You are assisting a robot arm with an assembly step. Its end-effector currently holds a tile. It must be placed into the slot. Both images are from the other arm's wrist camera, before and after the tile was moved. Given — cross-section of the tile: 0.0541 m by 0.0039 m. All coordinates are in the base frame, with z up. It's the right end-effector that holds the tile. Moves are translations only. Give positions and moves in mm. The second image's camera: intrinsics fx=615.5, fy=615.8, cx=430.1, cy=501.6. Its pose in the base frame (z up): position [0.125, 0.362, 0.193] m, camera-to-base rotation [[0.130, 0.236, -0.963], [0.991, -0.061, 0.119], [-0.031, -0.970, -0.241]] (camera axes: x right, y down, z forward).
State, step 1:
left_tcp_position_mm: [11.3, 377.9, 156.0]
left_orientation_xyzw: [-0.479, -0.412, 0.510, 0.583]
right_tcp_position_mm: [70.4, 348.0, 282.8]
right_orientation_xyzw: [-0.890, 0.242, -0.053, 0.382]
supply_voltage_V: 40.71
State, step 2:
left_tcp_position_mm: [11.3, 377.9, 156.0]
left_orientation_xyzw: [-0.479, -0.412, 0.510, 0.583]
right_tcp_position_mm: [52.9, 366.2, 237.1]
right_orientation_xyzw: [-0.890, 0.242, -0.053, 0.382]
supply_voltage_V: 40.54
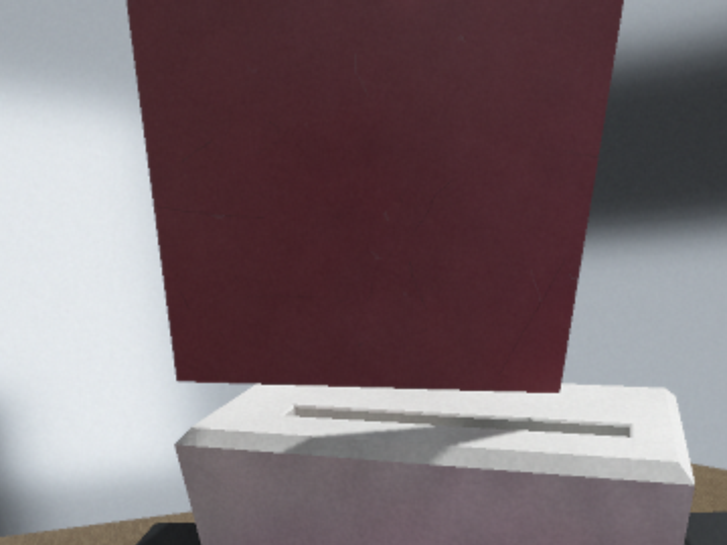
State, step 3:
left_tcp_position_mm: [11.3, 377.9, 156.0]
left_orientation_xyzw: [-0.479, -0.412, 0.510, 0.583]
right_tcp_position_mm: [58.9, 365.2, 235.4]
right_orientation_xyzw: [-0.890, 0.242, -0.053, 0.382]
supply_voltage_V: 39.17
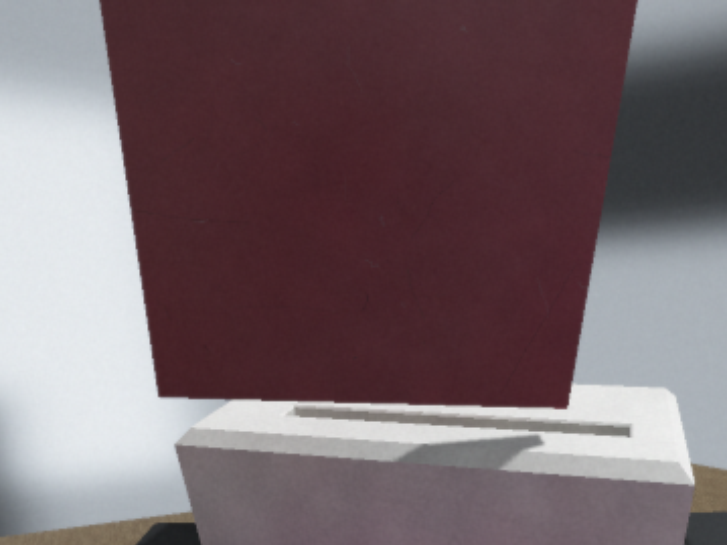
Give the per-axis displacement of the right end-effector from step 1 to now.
[-11.5, 17.2, -47.4]
